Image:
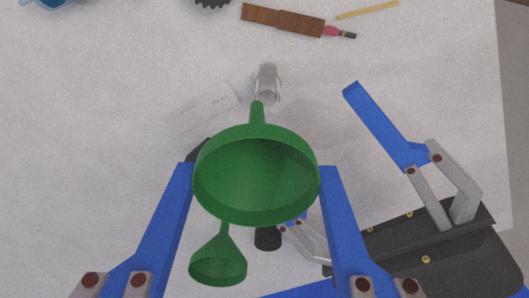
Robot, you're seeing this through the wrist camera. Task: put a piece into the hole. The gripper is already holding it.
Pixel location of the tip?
(256, 106)
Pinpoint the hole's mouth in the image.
(267, 98)
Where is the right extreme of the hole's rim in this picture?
(277, 99)
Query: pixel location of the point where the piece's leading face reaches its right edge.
(263, 106)
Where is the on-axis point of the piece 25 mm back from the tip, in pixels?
(256, 126)
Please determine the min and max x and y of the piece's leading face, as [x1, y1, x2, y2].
[250, 100, 263, 111]
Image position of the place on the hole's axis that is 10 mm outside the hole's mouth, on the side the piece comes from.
(267, 105)
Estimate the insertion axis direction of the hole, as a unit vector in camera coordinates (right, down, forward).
[0.01, -0.60, 0.80]
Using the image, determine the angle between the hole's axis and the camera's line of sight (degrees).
27
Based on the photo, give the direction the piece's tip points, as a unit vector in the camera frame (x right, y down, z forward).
[-0.02, -0.62, 0.78]
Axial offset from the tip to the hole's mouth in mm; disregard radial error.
12.0 mm
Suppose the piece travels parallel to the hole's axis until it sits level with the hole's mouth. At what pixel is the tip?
(257, 98)
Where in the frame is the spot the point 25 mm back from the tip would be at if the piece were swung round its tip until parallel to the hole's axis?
(255, 126)
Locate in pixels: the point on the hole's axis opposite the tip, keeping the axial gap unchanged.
(267, 106)
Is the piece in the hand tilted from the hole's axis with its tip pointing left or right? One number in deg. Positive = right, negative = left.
-2
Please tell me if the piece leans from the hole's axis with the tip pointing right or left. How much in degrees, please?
2° left
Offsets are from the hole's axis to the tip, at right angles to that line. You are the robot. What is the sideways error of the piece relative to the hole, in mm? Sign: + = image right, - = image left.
-7.2 mm
